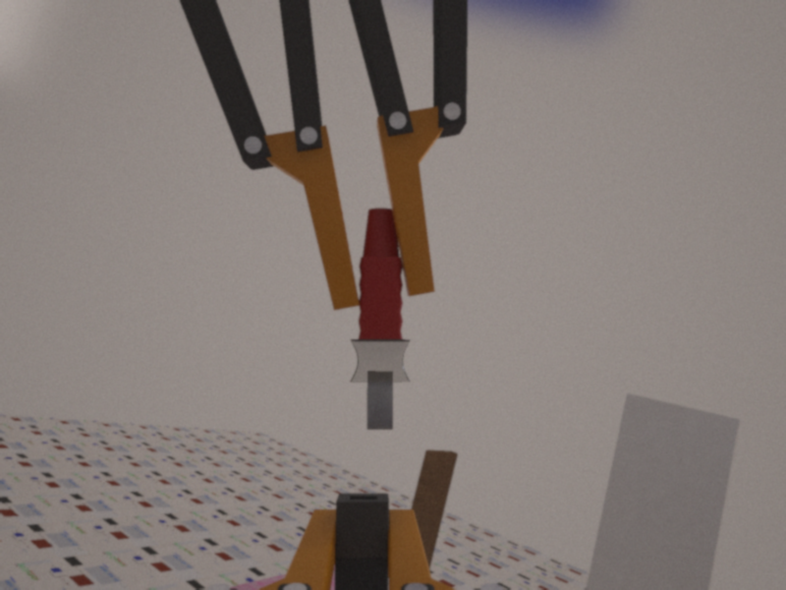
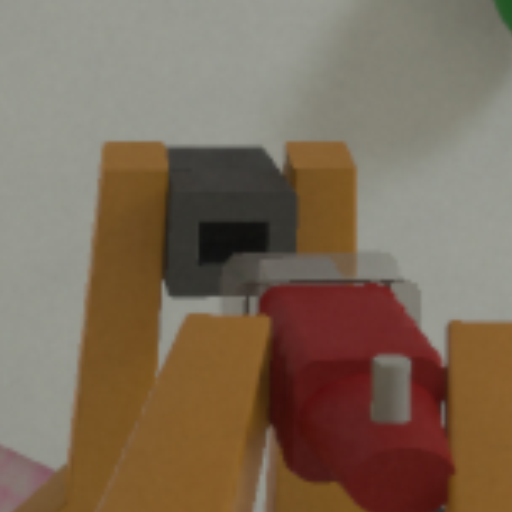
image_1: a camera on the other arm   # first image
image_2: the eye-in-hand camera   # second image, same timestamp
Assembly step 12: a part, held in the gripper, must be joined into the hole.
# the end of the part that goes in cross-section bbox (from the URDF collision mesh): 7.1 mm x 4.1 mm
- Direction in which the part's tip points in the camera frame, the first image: [0.00, 0.99, -0.14]
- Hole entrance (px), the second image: x=233, y=244
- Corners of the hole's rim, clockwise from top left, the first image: x=349, y=495, x=377, y=495, x=376, y=499, x=348, y=499
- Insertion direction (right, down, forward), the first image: [-0.01, 0.99, -0.15]
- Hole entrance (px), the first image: x=363, y=497

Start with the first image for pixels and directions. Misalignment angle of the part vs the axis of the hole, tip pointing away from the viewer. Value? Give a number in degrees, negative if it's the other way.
0
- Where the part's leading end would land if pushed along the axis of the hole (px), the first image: x=379, y=497
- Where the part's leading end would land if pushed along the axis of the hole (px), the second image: x=273, y=242
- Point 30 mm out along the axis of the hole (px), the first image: x=364, y=385
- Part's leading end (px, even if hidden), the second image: x=293, y=279
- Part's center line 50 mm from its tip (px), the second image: x=374, y=428
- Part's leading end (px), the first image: x=379, y=429

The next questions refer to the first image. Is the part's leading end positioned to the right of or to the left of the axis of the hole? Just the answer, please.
Right
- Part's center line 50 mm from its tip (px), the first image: x=381, y=251
